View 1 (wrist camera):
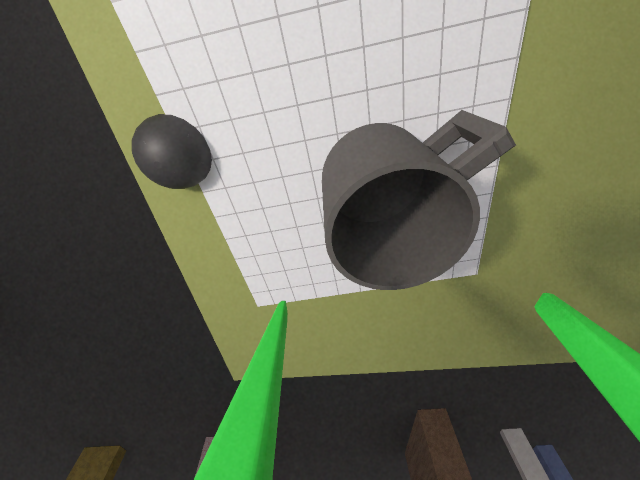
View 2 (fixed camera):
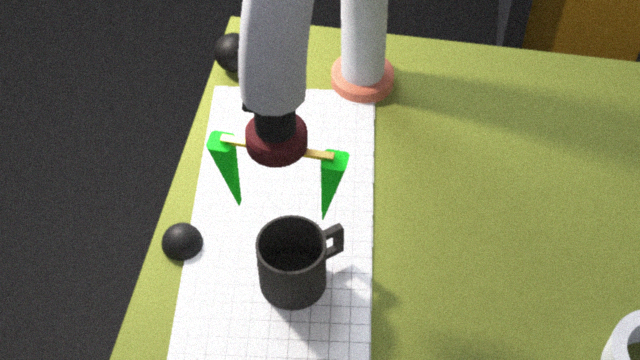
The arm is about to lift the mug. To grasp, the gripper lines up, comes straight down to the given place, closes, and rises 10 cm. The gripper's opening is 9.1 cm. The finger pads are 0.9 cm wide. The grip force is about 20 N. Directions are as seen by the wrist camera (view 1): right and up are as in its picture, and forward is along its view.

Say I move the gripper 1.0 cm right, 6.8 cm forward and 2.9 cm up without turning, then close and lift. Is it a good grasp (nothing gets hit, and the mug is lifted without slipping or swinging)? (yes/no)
yes

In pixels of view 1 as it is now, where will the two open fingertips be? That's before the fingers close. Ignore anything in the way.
(316, 232) and (464, 227)

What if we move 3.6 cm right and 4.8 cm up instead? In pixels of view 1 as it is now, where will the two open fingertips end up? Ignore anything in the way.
(385, 175) and (637, 168)

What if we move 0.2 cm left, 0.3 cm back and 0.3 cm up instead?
(279, 299) and (538, 291)

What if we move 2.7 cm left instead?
(212, 307) and (464, 300)

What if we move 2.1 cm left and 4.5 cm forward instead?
(256, 286) and (429, 281)
